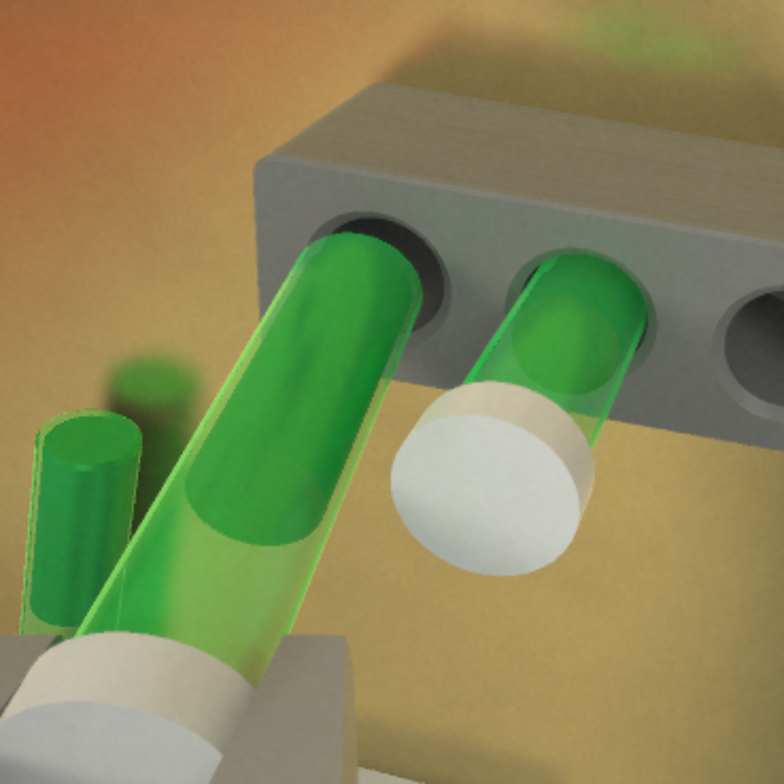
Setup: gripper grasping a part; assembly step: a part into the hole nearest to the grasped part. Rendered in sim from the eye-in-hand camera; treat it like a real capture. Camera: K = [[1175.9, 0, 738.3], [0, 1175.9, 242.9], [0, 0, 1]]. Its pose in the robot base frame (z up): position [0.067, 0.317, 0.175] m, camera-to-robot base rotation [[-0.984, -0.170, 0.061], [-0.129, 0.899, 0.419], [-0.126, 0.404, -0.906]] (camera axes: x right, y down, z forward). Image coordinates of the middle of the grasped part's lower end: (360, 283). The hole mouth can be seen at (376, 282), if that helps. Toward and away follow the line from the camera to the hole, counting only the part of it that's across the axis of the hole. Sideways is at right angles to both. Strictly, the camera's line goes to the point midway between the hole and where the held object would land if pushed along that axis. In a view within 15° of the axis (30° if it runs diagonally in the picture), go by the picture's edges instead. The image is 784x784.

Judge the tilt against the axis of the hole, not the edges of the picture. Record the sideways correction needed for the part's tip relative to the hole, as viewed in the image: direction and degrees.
Right, 11°
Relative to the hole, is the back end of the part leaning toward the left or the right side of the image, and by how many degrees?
Toward the right side, 11 degrees
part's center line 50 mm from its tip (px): (258, 489)
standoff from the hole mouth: 4 mm
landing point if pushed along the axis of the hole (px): (370, 273)
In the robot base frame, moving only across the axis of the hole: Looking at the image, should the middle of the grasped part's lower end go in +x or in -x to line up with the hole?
-x
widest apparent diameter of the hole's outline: 134 px
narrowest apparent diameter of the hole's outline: 109 px
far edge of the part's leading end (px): (328, 317)
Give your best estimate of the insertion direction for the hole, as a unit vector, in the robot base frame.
[0.00, 0.00, -1.00]
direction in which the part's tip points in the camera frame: [0.00, -0.53, 0.85]
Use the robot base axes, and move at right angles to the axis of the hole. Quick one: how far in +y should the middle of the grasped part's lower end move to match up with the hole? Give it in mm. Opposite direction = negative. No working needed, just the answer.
+2
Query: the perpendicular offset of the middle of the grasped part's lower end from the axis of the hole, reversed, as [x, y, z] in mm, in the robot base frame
[-1.2, 1.6, 0.0]
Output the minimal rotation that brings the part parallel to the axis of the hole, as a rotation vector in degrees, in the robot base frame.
[7, 8, 0]
